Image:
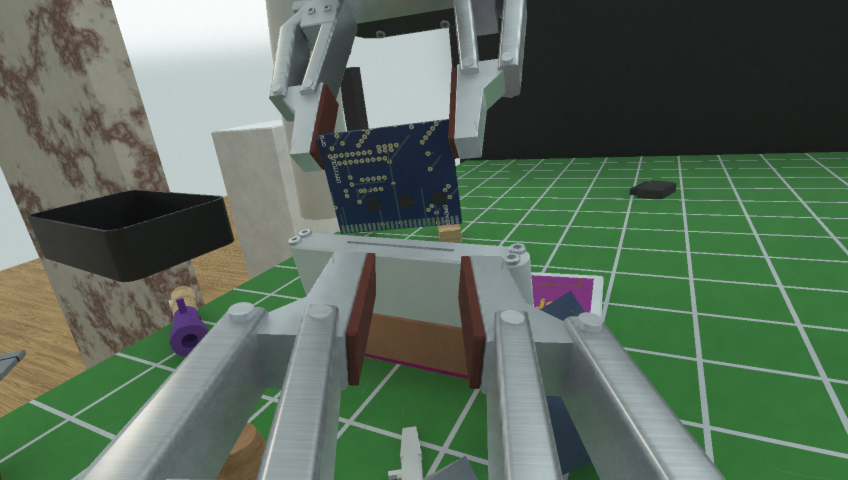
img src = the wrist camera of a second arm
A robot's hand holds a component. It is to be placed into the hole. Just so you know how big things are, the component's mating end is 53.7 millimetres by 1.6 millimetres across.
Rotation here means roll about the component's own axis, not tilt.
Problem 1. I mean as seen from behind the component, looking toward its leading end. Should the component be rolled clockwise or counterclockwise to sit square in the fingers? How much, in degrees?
Clockwise, 4°
